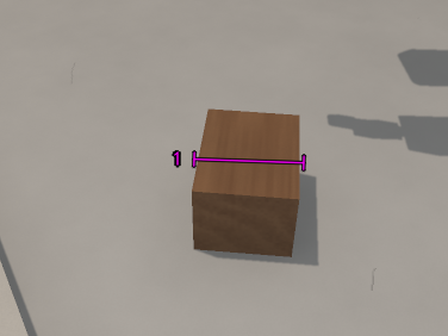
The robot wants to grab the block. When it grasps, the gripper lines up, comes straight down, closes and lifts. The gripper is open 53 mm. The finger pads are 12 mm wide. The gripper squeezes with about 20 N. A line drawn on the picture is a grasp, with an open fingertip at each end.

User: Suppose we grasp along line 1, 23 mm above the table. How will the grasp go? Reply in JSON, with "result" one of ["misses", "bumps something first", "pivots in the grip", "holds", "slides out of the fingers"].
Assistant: {"result": "holds"}
